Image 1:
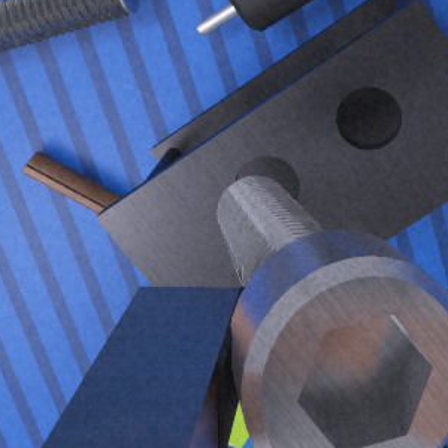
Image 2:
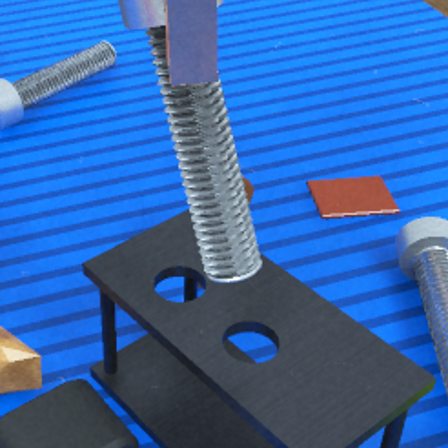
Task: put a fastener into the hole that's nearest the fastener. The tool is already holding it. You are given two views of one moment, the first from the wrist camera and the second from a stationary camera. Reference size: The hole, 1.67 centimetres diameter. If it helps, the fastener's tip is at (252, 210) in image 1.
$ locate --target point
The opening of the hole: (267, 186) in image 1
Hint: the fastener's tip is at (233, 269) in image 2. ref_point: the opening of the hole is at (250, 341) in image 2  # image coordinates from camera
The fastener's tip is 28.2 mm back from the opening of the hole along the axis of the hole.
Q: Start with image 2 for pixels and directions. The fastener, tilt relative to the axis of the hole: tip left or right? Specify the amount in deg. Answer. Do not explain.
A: 15 deg right

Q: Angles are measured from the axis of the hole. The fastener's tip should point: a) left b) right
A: a

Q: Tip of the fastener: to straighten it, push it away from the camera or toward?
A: Away

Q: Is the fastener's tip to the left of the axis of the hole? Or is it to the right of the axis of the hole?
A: left

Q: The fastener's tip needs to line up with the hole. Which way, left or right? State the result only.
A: right

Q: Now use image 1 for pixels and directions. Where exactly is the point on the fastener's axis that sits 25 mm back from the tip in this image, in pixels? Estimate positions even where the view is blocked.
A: (271, 238)

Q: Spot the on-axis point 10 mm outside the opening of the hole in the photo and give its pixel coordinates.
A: (262, 202)

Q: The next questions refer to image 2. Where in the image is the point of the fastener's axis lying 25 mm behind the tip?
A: (214, 187)

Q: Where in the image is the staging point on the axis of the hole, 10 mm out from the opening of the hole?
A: (253, 317)

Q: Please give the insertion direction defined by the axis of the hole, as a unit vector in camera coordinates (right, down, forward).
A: [0.04, 0.80, 0.60]

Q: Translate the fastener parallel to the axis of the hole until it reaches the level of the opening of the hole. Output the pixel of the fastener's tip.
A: (228, 341)

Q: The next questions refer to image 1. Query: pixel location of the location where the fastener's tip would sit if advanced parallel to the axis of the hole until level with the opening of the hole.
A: (268, 163)

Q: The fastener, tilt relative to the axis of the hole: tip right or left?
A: left

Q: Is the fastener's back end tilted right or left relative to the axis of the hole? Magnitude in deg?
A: 11 deg right

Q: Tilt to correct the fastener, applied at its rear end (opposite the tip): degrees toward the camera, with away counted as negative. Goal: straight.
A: -17°

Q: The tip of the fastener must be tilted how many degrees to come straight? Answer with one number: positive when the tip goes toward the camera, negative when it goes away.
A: +17°
